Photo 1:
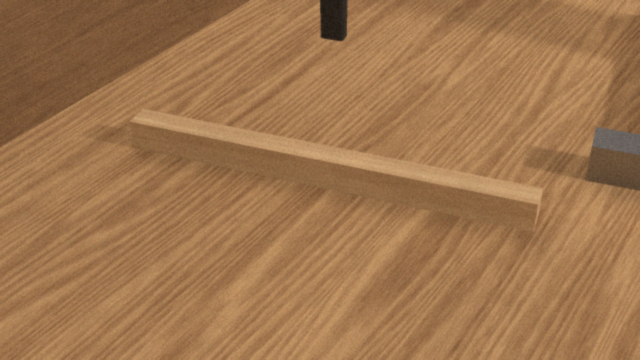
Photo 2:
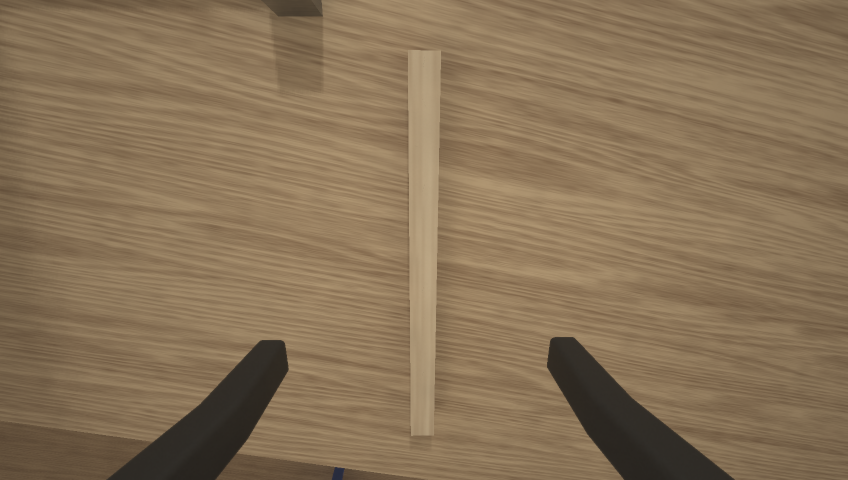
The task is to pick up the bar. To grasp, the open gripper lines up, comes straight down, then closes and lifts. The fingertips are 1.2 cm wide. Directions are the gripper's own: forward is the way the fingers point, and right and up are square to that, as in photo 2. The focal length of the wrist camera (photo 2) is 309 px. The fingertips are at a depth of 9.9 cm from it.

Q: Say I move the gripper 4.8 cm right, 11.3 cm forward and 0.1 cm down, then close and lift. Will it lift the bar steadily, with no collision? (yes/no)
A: no
